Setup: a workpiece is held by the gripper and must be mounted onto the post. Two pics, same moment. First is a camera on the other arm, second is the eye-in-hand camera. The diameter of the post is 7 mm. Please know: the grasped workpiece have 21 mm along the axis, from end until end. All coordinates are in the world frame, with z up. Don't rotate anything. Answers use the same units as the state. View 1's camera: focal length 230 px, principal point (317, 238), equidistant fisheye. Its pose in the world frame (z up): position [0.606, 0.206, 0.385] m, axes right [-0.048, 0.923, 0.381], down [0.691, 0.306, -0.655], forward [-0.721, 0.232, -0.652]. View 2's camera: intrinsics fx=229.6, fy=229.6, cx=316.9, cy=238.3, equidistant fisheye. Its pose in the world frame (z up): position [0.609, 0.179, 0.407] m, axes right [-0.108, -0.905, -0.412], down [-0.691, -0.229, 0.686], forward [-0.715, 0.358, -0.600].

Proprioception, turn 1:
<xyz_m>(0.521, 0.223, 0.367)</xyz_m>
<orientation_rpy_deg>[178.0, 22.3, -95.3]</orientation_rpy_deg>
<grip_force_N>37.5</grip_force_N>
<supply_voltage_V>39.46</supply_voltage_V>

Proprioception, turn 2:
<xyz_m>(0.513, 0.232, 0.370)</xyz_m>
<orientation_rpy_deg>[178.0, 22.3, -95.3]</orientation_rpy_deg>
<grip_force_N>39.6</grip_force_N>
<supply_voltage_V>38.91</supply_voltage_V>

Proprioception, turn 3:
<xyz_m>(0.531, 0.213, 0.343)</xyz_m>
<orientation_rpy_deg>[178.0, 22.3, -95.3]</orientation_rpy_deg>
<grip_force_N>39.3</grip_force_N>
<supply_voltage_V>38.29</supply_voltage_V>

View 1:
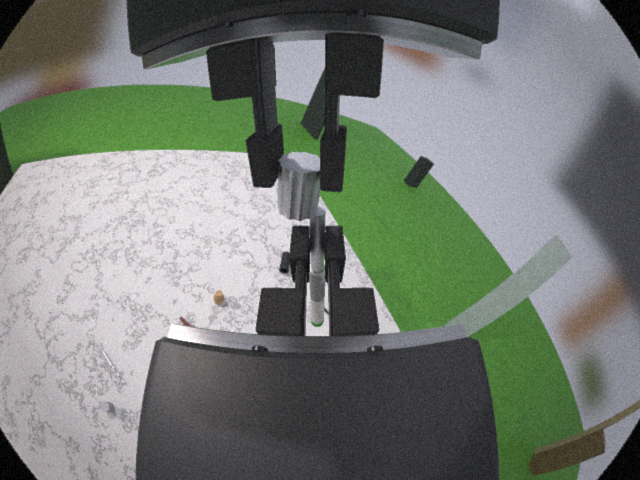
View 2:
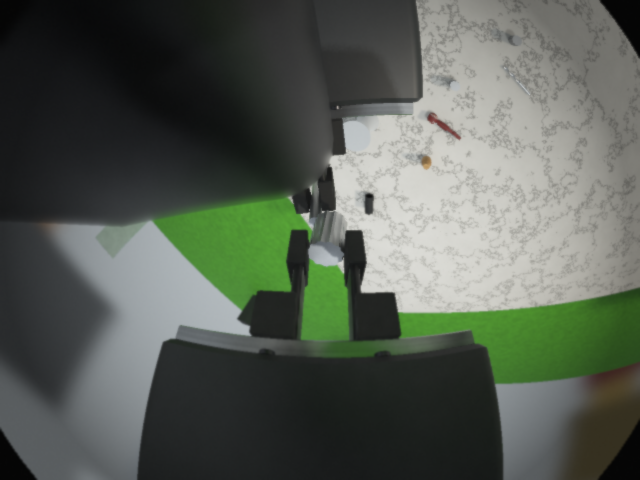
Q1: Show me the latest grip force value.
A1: 39.3 N
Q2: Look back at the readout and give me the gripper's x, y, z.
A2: (0.531, 0.213, 0.343)
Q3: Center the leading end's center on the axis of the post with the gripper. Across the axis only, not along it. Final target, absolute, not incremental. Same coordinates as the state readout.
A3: (0.531, 0.221, 0.346)
